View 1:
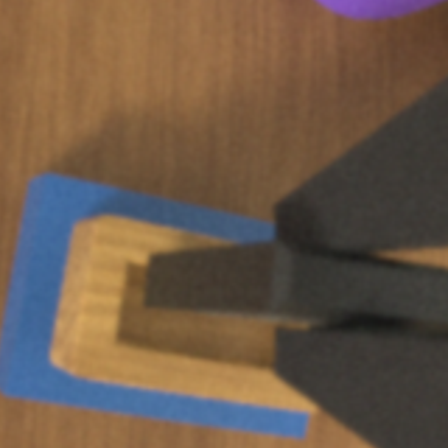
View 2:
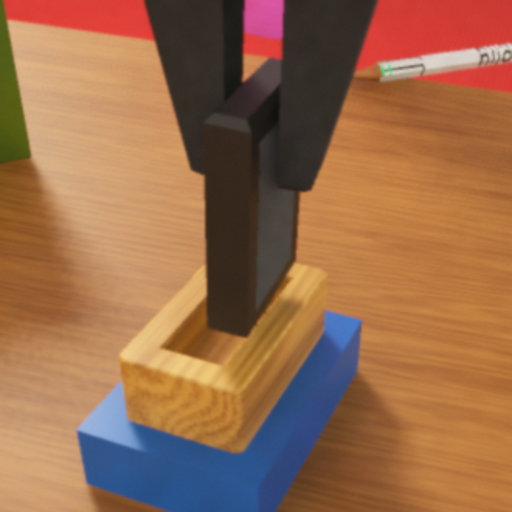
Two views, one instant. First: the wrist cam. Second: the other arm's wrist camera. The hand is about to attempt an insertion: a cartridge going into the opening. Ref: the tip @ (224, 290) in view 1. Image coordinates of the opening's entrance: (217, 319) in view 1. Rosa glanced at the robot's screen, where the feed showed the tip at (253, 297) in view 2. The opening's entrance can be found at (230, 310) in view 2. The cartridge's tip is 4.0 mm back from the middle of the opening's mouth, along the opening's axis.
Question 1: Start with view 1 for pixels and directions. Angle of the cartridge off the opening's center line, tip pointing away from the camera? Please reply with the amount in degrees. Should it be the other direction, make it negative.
-2

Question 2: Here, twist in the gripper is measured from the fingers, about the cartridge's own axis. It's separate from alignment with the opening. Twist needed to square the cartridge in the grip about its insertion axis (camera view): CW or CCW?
CCW

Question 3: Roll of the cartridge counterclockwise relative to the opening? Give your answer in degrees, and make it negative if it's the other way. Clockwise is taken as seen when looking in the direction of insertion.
4

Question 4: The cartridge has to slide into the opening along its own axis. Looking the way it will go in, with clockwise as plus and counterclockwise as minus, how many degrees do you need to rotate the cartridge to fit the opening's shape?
+4°
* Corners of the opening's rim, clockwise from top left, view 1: (130, 261), (310, 297), (296, 372), (116, 341)
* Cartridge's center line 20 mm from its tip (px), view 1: (281, 290)
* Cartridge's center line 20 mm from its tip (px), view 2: (255, 216)
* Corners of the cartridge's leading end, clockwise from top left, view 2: (263, 262), (287, 268), (243, 337), (216, 330)
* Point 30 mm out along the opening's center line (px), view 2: (227, 184)
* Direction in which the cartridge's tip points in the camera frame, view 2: [-0.08, 0.74, 0.67]
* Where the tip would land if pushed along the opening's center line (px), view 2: (253, 313)
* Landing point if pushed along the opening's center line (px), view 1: (215, 289)

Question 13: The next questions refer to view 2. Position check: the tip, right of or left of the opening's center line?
Right
